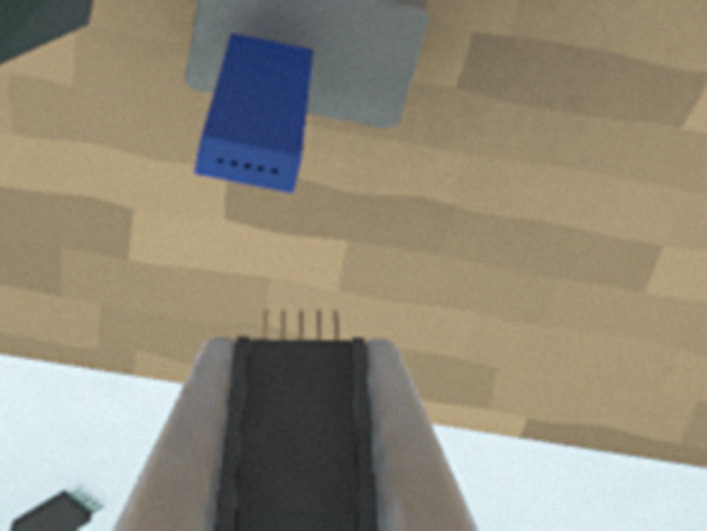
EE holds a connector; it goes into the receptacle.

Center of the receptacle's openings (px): [247, 166]
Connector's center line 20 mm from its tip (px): [298, 427]
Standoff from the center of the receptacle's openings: 35.0 mm
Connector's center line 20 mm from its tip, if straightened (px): [290, 435]
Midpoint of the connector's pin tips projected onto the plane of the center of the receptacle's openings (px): [313, 163]
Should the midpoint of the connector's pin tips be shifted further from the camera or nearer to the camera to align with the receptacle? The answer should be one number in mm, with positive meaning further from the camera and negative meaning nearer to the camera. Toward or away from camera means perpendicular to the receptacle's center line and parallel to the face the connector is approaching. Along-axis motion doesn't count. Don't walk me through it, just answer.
2.7
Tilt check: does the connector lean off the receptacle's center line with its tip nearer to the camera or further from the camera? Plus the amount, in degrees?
Further, 4°
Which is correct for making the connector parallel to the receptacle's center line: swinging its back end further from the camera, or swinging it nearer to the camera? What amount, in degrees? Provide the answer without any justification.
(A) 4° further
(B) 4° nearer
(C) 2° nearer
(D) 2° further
A
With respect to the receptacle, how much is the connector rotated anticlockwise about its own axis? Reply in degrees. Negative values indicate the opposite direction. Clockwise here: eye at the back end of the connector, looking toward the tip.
11
